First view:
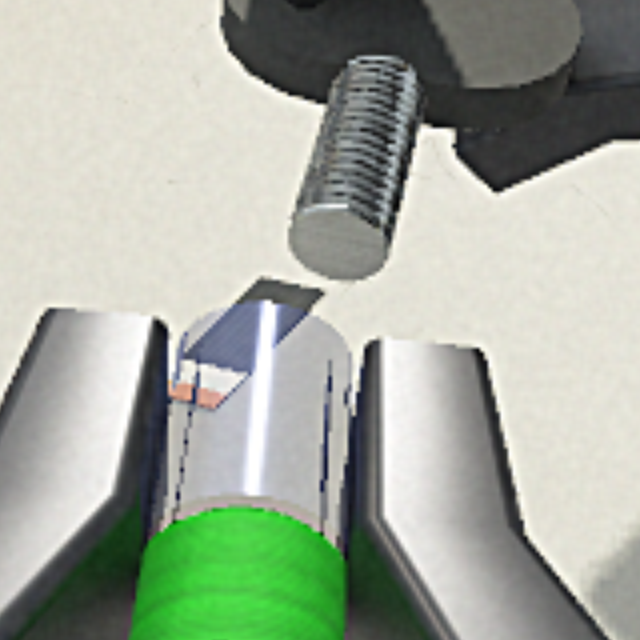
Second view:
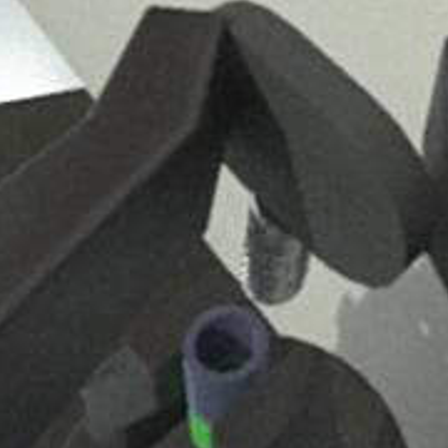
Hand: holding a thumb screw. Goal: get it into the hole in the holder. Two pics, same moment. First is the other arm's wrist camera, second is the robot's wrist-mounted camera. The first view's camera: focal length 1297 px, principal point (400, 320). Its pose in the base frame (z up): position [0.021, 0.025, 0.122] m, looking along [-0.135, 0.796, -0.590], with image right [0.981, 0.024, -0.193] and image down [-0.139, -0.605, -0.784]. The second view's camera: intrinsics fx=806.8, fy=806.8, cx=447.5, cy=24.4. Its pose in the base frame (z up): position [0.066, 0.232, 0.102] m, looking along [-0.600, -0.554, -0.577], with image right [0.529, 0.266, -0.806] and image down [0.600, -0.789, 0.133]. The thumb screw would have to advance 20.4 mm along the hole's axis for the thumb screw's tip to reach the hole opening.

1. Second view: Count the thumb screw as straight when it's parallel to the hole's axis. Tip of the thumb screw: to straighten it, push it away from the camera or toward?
Toward
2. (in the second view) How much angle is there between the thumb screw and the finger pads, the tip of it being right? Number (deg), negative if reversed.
-4.8
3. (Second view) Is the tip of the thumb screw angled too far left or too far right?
Too far left
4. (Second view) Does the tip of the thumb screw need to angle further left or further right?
Further right
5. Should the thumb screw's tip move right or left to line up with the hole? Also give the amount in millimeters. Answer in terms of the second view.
7 mm left
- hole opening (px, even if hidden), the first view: (264, 365)
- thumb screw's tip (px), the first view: (337, 246)
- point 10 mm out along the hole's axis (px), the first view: (273, 278)
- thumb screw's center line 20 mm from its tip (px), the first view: (373, 115)
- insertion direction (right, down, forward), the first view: [0.00, 0.71, -0.71]
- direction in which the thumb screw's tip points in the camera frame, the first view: [-0.16, 0.72, -0.68]
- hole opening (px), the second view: (226, 342)
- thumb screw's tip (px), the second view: (273, 276)
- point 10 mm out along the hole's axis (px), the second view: (225, 310)
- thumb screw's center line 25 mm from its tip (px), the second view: (289, 194)
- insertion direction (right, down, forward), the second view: [-0.15, 0.76, 0.63]
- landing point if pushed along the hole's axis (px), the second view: (271, 344)
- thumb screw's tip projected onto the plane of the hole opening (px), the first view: (329, 412)
